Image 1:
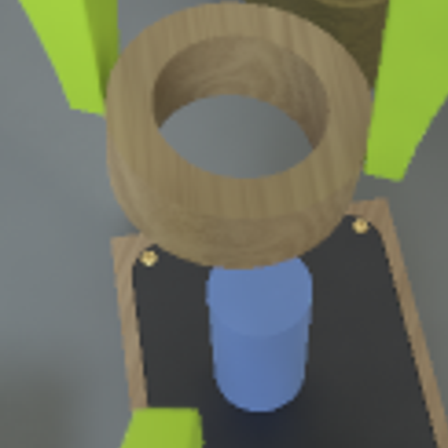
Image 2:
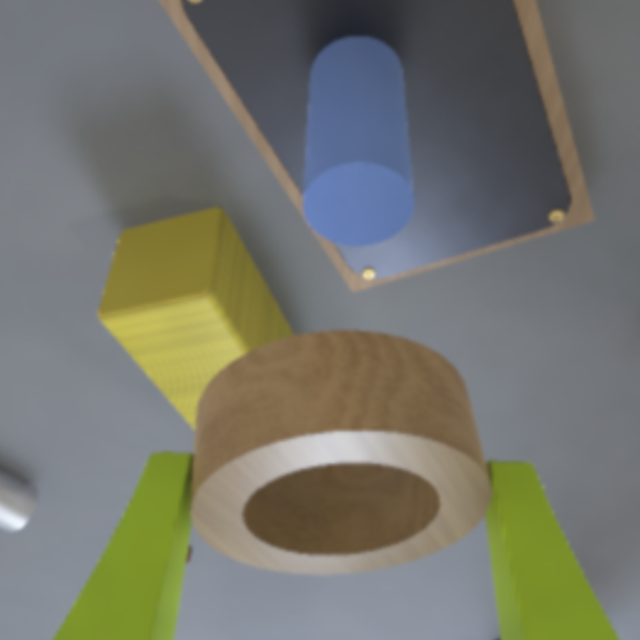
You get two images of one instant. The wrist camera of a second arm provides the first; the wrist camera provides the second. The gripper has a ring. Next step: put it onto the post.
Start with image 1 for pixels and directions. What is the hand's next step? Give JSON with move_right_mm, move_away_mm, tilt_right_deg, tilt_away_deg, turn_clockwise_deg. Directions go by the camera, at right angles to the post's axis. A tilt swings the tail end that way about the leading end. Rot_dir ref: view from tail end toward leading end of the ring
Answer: {"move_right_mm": 4.9, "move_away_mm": -0.8, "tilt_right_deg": -6, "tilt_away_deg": -1, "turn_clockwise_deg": 0}
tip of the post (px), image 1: (259, 288)
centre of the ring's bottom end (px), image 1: (233, 160)
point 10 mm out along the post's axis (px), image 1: (259, 268)
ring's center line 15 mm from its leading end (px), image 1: (240, 112)
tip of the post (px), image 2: (358, 206)
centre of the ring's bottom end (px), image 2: (332, 417)
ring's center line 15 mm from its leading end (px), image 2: (339, 498)
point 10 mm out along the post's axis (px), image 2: (358, 239)
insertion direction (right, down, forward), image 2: [0.05, -0.77, 0.64]
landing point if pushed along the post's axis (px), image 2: (335, 208)
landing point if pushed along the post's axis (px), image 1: (238, 285)
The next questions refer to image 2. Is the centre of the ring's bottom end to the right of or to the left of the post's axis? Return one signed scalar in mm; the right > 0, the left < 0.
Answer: -4.9
